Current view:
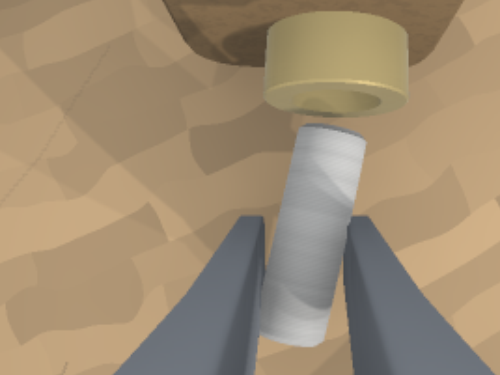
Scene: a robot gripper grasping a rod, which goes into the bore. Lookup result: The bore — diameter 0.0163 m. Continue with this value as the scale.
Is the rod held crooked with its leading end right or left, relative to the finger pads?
Right
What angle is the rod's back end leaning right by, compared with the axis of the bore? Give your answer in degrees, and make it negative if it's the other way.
-10
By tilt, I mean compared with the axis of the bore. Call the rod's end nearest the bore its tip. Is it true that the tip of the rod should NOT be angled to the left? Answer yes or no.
no
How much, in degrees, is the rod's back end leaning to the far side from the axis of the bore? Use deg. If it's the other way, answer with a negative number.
1
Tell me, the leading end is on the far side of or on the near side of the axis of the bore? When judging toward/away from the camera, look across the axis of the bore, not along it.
Far side
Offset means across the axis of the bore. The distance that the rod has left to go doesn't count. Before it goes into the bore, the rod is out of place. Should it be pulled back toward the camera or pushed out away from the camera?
Pulled back
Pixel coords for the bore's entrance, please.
(335, 102)
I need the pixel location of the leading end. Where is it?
(333, 130)
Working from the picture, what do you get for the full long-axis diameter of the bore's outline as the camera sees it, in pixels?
91
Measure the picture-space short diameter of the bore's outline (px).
23
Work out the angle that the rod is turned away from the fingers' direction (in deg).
69
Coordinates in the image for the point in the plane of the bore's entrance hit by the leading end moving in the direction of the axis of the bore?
(334, 112)
